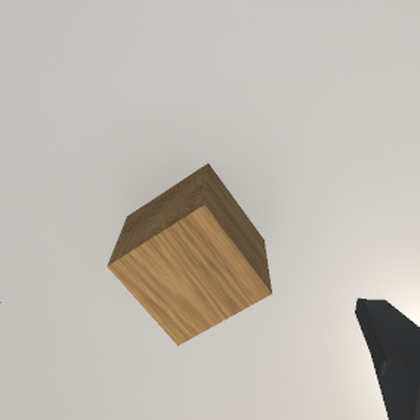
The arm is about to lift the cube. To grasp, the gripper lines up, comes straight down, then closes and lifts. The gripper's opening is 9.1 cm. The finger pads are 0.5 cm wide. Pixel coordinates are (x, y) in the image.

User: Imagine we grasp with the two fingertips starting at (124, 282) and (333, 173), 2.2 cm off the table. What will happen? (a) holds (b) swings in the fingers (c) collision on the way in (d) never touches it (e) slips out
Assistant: a
